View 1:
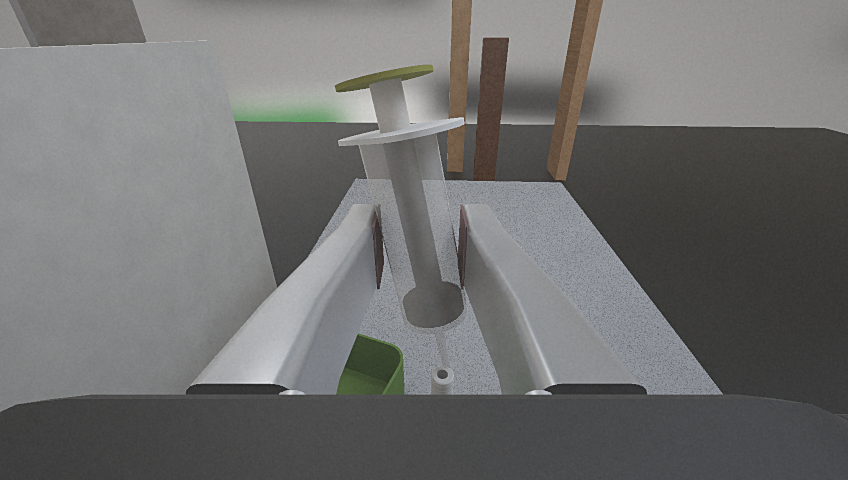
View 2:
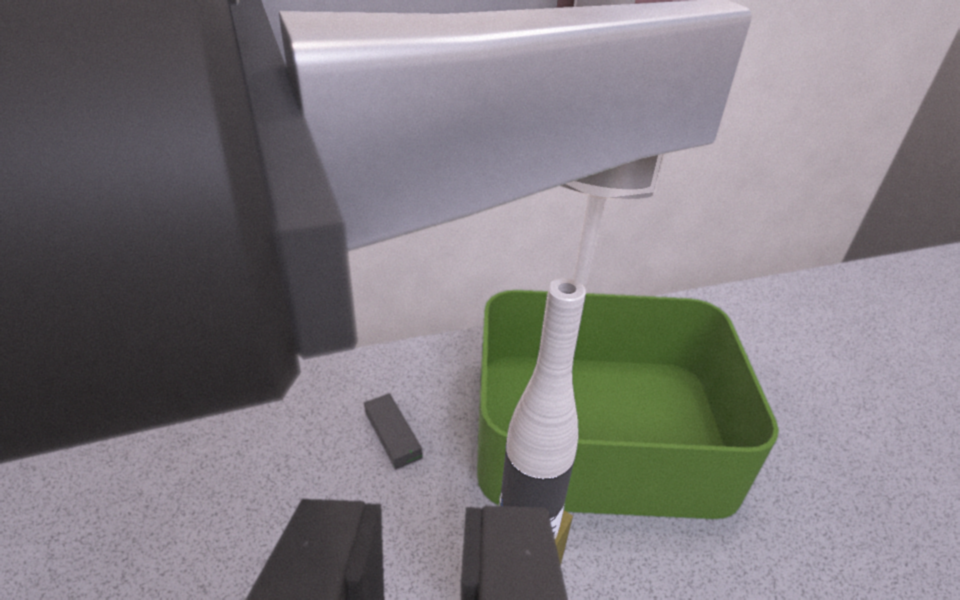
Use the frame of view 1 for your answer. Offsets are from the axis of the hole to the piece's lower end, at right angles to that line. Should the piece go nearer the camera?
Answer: Yes
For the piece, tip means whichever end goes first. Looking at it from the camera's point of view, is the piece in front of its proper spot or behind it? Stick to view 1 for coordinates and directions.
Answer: behind
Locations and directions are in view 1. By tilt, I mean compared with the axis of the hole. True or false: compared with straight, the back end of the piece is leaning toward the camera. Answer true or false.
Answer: false
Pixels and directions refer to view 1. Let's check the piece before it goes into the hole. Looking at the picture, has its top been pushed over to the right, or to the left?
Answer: Left
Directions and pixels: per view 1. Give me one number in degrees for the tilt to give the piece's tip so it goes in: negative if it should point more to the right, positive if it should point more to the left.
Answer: +12°
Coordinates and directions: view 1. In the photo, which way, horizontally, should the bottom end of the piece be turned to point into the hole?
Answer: Left
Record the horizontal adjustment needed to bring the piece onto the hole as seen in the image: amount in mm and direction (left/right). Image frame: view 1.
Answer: 1.6 mm left
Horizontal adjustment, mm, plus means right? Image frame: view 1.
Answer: -1.6 mm
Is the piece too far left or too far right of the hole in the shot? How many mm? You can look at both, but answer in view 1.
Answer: Right, 1.6 mm
